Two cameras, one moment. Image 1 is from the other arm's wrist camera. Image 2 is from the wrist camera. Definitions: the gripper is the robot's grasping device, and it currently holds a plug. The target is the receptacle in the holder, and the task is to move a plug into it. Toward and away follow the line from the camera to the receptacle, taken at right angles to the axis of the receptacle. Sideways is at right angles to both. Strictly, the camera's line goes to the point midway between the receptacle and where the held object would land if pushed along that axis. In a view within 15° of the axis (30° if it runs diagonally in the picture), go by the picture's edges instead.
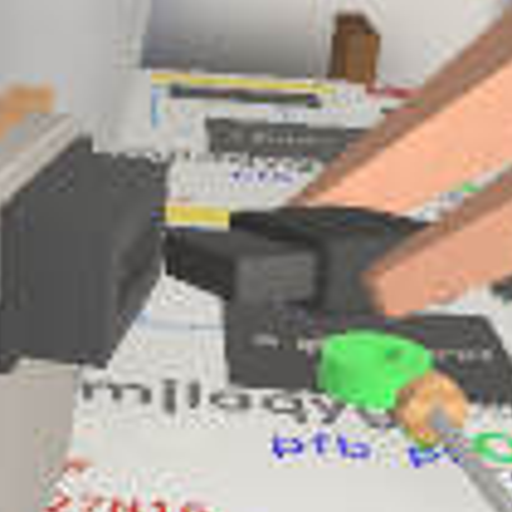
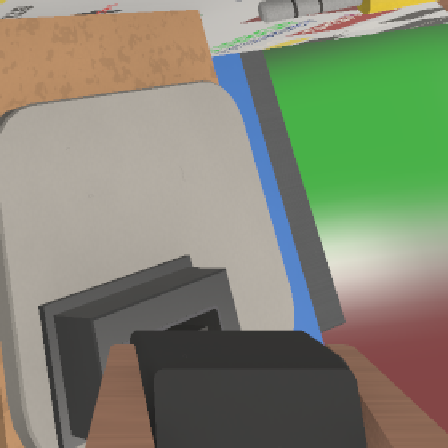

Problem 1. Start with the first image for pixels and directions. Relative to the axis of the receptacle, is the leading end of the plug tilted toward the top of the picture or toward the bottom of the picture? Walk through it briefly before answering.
Leading end at (197, 267)
30 mm back along its center line: (382, 252)
If it were straight, that would be at (412, 296)
The difference has a component of 41.0 px toward the top of the picture
At about 7.12 px/mm, that's 41.0 / 7.12 = 5.8 mm
Its tail end leans asin(5.8 / 30) = 11° that way, so its leading end points toward the bottom of the picture
Answer: Down

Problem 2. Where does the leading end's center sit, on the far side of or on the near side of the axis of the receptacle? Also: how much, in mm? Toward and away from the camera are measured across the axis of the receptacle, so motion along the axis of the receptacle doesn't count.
0.0 mm

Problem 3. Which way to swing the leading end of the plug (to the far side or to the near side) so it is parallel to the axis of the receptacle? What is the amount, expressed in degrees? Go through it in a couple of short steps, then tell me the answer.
If it were straight, the plug would be seen about 82° from end-on
It's seen about 114° from end-on
Its tail end leans 114 - 82 = 32° to the far side, so its leading end points to the near side
Answer: Far side, 32 degrees

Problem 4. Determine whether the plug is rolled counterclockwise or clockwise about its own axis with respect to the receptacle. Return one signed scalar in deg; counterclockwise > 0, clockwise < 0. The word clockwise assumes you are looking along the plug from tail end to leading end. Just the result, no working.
-10
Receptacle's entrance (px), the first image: (140, 258)
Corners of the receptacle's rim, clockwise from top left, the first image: (159, 209), (156, 254), (118, 312), (121, 263)
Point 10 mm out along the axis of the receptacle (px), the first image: (209, 267)
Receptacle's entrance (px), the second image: (176, 347)
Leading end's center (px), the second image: (207, 350)
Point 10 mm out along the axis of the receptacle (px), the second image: (213, 352)
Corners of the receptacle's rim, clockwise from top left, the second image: (122, 347), (216, 307), (225, 348), (130, 393)
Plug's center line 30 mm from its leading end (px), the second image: (251, 405)
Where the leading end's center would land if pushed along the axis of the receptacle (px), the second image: (176, 346)
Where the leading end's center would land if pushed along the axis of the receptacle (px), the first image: (140, 259)

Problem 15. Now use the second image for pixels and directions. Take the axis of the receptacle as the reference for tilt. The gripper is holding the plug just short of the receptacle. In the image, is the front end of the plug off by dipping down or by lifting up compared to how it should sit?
up

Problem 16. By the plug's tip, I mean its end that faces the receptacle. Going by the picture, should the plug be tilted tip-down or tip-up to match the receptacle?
tip-down

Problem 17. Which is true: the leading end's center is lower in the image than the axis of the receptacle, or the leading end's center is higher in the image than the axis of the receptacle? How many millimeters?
Higher, 0.2 mm

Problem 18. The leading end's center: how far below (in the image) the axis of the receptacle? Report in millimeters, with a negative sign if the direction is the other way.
-0.2
